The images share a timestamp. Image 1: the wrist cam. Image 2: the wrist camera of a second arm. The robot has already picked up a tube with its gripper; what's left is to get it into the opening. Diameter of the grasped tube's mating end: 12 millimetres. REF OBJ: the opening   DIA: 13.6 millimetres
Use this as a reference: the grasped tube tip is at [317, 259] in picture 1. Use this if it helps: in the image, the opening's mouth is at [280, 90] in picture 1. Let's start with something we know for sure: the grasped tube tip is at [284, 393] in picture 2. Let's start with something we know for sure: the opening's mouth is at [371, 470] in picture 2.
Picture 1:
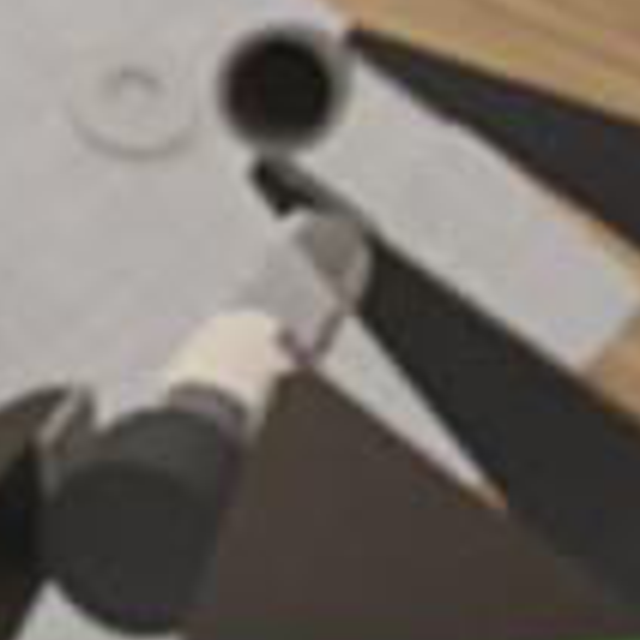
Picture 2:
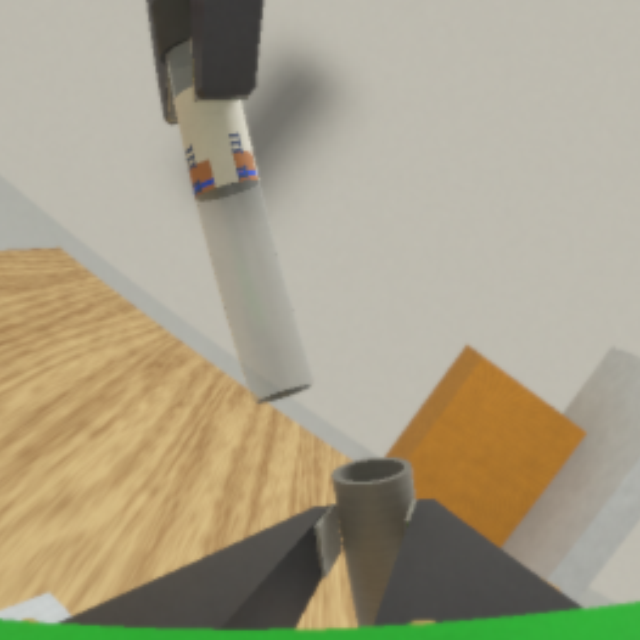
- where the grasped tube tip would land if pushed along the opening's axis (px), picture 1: [324, 236]
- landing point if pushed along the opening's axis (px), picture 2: [300, 500]
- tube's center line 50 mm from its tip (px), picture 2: [212, 126]
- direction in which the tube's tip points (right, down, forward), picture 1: [0.01, -0.15, 0.99]
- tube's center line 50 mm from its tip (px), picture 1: [216, 420]
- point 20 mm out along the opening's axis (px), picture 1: [268, 99]
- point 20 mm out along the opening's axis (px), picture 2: [359, 374]
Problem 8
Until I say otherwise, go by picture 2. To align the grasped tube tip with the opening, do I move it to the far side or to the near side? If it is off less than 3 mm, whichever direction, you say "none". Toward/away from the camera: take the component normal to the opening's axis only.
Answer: far side
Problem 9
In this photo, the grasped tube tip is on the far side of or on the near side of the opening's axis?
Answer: near side
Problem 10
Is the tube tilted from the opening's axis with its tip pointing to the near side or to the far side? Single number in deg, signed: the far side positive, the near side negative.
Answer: -4
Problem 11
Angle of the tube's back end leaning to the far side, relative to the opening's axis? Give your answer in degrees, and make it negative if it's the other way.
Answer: +4
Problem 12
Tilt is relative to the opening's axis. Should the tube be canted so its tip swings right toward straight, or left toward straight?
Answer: Left
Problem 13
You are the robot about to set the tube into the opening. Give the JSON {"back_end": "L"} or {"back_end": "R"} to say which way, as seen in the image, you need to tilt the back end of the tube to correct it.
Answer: {"back_end": "R"}
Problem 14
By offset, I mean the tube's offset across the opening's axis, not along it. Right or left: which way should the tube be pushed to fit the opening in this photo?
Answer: It should be pushed to the right.
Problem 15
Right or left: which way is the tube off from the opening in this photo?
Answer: It's off to the left.
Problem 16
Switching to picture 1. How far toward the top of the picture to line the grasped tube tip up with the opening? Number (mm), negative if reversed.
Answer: +18
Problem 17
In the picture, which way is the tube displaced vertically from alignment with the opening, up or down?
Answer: Down
